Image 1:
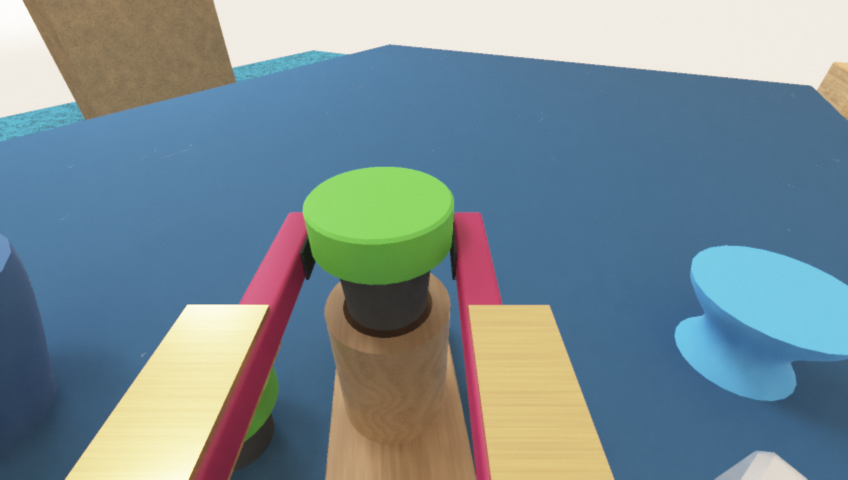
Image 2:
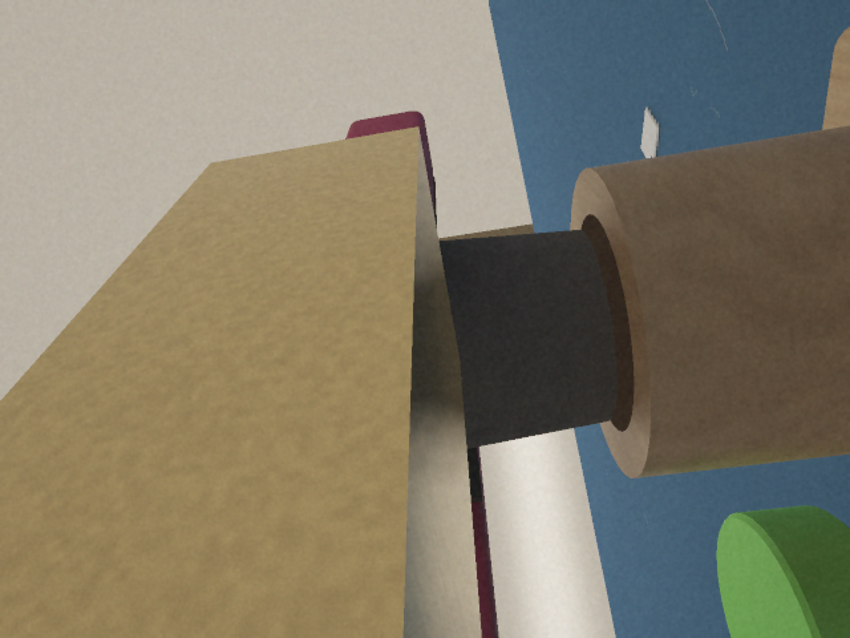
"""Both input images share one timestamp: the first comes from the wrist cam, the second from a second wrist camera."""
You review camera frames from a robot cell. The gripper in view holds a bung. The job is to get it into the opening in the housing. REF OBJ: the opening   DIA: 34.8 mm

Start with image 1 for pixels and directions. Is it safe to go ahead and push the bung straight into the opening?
Yes. It's lined up and straight, so guide it straight in.
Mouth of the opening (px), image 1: (388, 302)
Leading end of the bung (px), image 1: (387, 299)
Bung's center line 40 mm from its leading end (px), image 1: (380, 211)
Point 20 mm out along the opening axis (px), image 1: (385, 263)
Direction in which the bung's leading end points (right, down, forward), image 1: [0.00, 0.81, 0.59]
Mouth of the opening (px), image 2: (601, 322)
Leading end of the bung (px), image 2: (591, 325)
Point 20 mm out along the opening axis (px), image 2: (478, 339)
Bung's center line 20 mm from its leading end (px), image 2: (468, 341)
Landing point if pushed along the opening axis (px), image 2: (602, 323)
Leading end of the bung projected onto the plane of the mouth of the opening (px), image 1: (387, 302)
